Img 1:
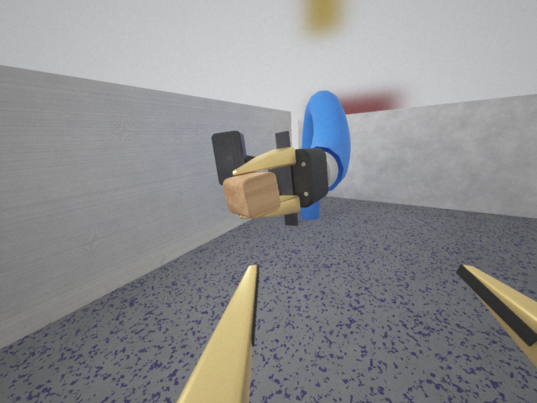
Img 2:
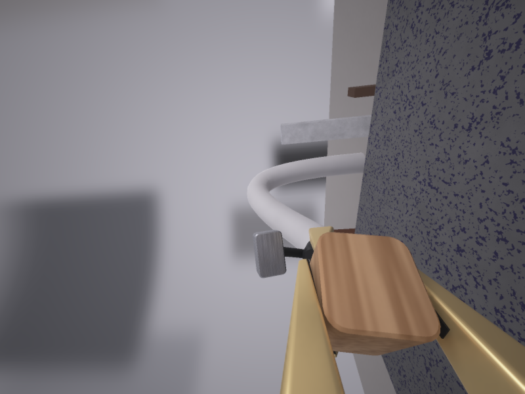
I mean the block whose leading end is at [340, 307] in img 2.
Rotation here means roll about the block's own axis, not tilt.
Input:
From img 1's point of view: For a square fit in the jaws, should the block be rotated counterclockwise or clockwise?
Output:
Clockwise
